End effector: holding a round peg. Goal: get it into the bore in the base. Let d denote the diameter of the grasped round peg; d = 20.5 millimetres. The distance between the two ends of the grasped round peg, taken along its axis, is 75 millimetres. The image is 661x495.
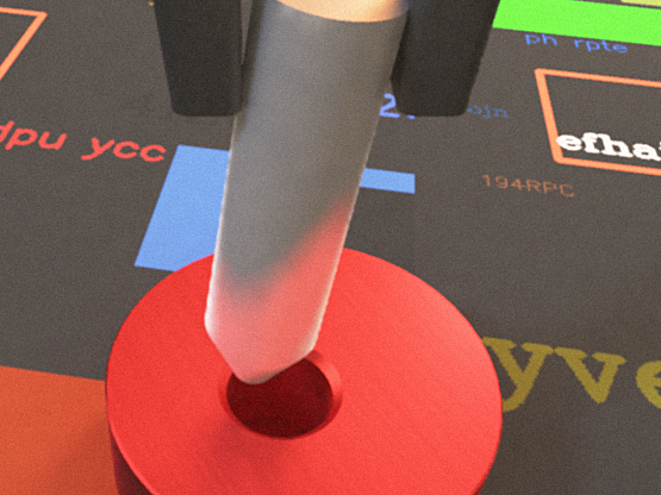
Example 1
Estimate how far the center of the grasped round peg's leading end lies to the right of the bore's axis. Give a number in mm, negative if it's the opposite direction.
-5.7
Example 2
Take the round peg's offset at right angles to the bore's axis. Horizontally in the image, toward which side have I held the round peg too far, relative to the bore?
The left.
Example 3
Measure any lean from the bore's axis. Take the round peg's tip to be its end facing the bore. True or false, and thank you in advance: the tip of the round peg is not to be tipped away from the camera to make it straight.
False
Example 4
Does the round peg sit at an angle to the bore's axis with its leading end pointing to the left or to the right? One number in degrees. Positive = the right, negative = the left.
-5
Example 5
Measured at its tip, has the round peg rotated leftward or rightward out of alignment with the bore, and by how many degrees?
Leftward, 5°
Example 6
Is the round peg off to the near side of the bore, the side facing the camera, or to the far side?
near
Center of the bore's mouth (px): (280, 387)
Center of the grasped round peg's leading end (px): (252, 369)
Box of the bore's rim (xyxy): [226, 346, 334, 432]
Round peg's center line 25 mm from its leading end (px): (273, 271)
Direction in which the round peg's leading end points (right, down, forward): [-0.14, 0.75, 0.64]
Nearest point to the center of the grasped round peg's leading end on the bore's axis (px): (282, 366)
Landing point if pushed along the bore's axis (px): (250, 390)
